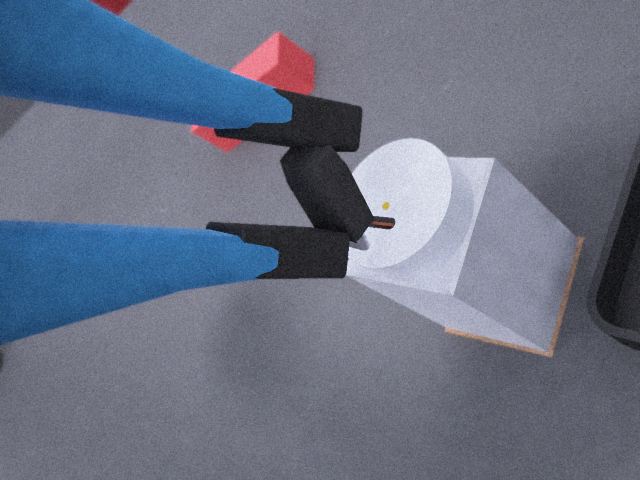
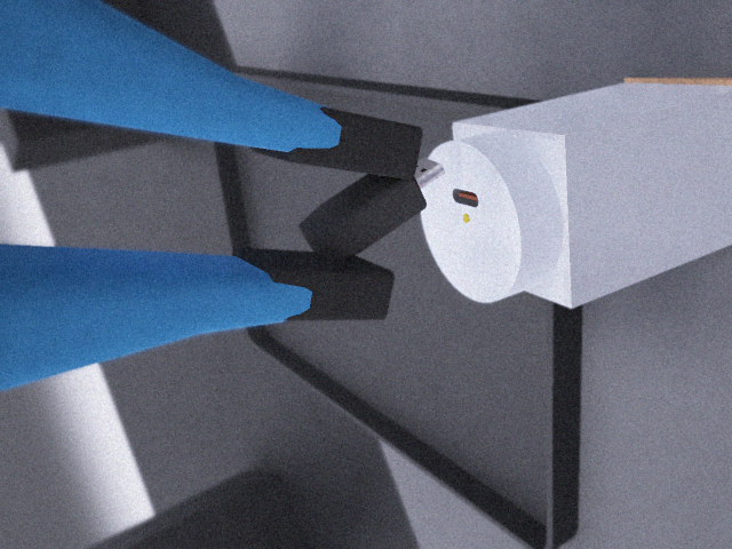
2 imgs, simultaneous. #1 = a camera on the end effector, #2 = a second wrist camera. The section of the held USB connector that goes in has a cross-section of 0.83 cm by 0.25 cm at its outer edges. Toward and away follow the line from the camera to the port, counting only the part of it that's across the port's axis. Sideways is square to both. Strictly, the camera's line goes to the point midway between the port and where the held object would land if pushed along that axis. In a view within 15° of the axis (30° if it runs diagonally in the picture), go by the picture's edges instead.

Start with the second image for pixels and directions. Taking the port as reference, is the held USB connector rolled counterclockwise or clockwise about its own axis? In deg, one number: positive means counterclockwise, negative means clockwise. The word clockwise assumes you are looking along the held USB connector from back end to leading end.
-2
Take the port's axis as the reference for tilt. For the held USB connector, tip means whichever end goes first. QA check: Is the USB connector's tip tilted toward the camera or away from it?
The tip is tilted 13° toward the camera.
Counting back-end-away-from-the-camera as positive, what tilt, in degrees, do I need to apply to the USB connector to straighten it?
-13 degrees
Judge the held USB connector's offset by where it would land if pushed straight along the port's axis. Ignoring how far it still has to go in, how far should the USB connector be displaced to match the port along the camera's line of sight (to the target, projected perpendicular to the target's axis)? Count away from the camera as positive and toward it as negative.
+1.9 mm
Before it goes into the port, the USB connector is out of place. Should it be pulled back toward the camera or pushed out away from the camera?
Pushed out
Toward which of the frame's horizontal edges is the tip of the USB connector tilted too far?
Toward the top edge
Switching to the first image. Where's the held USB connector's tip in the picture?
[356, 244]
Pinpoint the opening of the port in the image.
[380, 222]
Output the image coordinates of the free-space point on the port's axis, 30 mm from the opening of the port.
[300, 170]
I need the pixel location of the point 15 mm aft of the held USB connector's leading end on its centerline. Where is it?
[331, 201]
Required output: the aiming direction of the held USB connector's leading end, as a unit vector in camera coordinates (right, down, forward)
[0.39, 0.65, 0.65]
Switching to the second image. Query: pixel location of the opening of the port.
[465, 197]
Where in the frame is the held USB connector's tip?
[434, 164]
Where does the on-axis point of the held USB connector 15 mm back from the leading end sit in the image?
[374, 205]
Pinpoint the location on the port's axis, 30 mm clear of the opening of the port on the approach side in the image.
[337, 234]
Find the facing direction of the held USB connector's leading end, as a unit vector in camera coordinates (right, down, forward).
[0.81, -0.56, 0.18]
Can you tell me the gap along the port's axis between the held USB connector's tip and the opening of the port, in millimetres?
6.3 mm
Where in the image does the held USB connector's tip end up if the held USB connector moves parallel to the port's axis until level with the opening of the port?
[460, 158]
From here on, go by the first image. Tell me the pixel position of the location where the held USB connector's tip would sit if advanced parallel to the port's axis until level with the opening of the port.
[371, 254]
